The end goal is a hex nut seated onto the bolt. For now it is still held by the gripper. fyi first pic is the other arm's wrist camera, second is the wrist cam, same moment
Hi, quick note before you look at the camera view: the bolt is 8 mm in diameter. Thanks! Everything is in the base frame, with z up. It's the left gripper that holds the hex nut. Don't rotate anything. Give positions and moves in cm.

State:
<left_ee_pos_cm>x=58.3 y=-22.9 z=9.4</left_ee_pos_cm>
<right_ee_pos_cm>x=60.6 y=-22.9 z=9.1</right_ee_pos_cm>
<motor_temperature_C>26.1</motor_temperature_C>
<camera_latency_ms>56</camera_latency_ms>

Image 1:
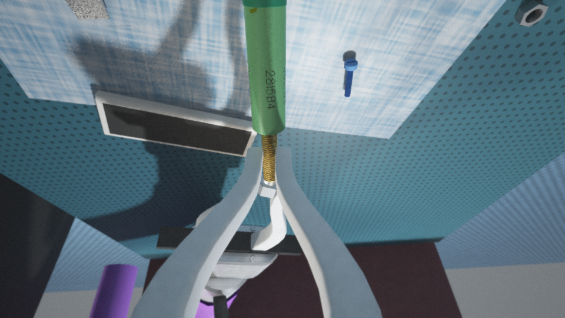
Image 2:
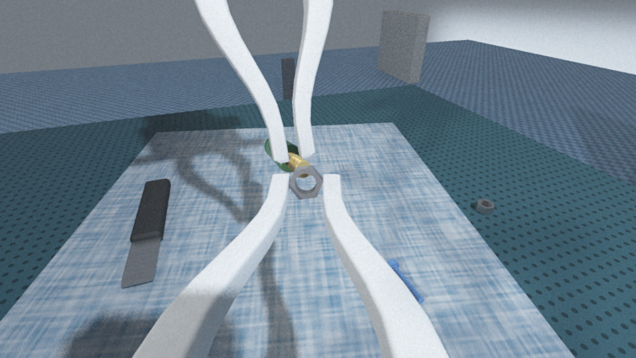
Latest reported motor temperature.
26.1 C
